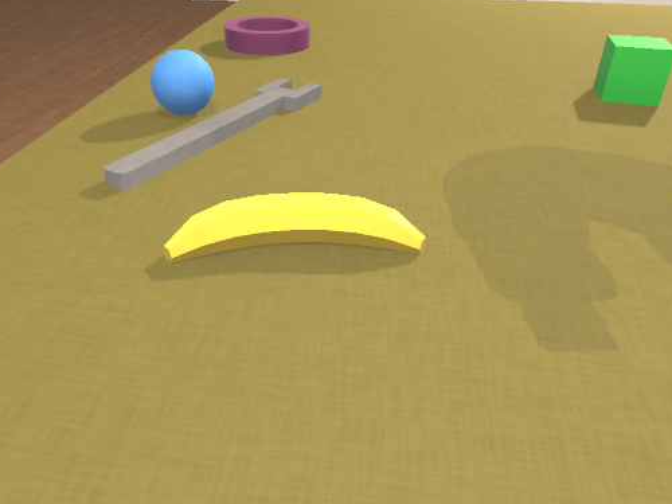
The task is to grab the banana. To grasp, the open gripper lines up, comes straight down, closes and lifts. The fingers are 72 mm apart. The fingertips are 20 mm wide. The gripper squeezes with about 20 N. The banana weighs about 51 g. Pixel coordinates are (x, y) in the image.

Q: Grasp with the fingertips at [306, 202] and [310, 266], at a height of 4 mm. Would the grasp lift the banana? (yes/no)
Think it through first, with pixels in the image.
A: Way in: clear.
The fingers overlap it by 20 mm from their tips.
Width at the pads: 27 mm
Once gripped, the pads press on it head-on.
Weight: about 51 g
Center of mass: [294, 223], 7 mm horizontally from the middle of where it's gripped
The pads can hold that.
Answer: yes
